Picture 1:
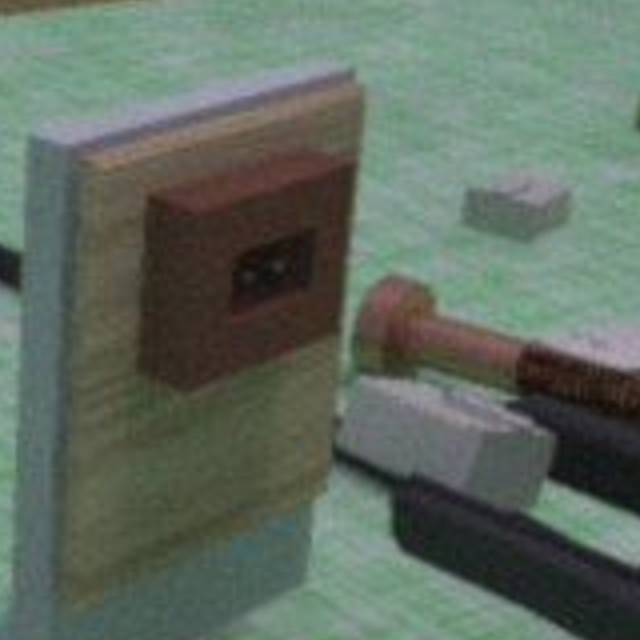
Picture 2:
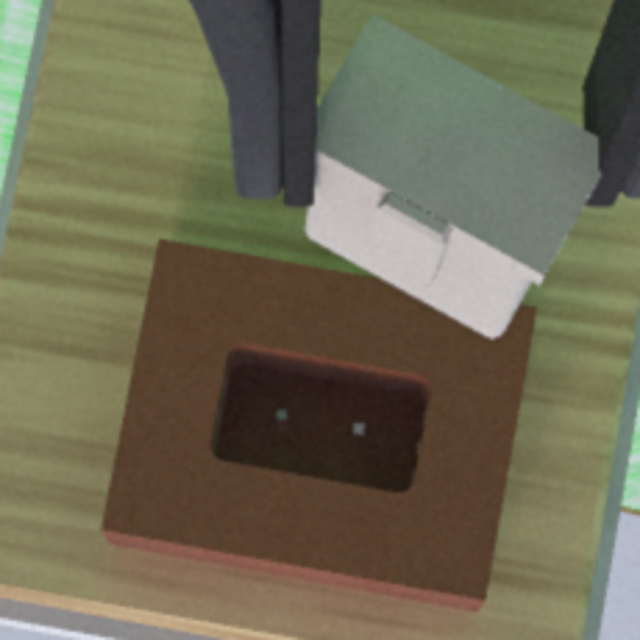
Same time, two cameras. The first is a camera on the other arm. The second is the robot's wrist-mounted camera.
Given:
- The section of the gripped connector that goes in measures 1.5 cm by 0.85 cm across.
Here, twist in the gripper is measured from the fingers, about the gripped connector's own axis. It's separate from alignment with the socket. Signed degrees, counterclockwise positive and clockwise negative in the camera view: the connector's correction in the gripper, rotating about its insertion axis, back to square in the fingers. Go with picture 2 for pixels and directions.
29°
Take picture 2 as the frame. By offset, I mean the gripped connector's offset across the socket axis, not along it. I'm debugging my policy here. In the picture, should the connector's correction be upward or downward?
Downward
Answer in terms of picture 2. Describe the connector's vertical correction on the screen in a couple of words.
Move it down
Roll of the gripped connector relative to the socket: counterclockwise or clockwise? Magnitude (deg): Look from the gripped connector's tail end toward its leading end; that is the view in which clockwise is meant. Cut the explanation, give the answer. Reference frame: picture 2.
Clockwise, 19°
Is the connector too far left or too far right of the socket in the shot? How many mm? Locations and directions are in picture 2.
Right, 7.1 mm
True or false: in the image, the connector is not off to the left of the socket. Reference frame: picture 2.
True
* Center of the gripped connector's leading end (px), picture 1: (379, 413)
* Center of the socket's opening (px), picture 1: (273, 275)
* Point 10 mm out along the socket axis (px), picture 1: (338, 299)
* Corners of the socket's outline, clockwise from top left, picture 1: (234, 254), (316, 226), (310, 295), (228, 326)
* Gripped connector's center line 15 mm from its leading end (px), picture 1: (486, 460)
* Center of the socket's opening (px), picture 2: (320, 417)
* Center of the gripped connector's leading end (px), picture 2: (429, 235)
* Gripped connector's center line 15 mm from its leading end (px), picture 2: (452, 161)
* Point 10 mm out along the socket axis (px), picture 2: (322, 390)
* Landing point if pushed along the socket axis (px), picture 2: (412, 311)
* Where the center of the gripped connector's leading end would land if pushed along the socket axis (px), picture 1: (238, 357)
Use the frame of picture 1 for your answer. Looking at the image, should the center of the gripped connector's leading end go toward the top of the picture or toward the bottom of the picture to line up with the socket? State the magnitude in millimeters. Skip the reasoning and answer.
Up, 10.8 mm
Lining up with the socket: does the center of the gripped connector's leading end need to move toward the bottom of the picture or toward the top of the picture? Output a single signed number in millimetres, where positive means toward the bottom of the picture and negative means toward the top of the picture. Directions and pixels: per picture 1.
-10.8
